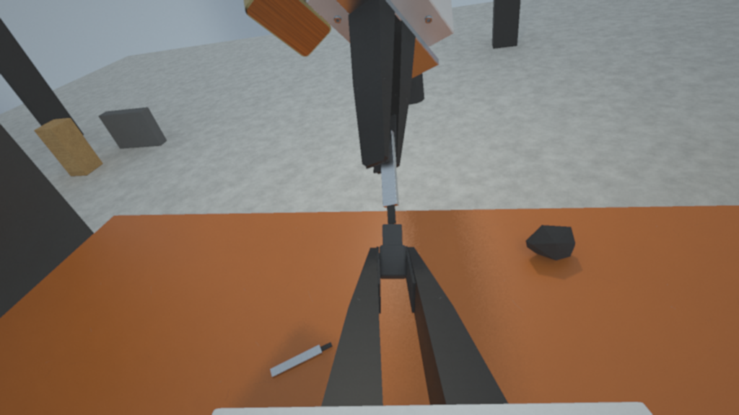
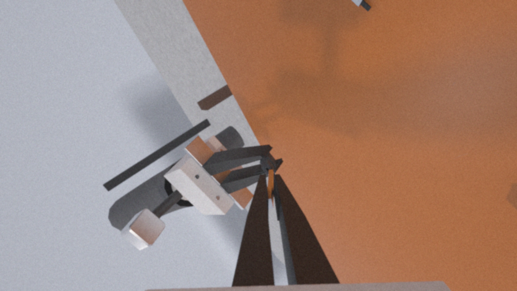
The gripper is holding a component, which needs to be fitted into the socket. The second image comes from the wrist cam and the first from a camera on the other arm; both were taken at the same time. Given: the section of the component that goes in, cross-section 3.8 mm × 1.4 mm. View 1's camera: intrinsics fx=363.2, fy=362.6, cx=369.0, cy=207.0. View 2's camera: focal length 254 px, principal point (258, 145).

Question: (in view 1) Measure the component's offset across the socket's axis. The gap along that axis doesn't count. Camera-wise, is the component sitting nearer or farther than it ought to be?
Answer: farther
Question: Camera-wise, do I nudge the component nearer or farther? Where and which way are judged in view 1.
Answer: nearer
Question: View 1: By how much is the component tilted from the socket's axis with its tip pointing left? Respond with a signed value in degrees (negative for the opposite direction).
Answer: -2
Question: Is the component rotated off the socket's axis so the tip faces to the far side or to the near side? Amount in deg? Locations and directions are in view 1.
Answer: Far side, 3 degrees
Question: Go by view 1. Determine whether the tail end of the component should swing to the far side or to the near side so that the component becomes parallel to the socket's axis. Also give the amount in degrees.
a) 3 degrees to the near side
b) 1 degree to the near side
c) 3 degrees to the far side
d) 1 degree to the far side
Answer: c
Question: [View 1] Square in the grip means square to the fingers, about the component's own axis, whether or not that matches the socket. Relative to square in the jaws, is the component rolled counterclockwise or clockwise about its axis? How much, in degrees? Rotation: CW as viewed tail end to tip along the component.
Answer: Can't tell exactly from this view: probably between 18 degrees clockwise and 33 degrees counterclockwise. A closer look or another angle would help.
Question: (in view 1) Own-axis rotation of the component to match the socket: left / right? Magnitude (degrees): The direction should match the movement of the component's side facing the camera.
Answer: Hard to tell from this view: somewhere between 5 degrees right and 55 degrees right. I'd look again from closer, or from another side.
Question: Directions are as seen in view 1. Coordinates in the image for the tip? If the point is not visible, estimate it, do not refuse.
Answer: (391, 223)
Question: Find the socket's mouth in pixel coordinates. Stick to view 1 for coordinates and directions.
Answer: (391, 226)
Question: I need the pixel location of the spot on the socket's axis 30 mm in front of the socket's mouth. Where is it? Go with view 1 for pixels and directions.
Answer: (390, 168)
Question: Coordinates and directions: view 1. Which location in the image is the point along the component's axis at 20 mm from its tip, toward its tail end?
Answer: (389, 184)
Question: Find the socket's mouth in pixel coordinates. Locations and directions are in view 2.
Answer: (268, 170)
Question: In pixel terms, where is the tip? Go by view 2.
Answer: (272, 168)
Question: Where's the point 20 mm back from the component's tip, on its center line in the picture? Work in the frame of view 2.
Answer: (271, 181)
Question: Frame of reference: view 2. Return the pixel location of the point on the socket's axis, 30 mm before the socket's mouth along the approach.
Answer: (268, 189)
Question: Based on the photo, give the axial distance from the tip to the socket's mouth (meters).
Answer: 0.0022 m
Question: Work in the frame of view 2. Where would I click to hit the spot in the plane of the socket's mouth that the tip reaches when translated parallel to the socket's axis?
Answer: (271, 167)
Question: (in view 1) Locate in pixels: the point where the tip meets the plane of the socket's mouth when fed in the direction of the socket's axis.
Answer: (392, 228)
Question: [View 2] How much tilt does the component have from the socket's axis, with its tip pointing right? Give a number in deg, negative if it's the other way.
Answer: 3
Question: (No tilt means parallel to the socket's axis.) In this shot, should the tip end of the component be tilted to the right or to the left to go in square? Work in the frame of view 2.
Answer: It should be tilted to the left.
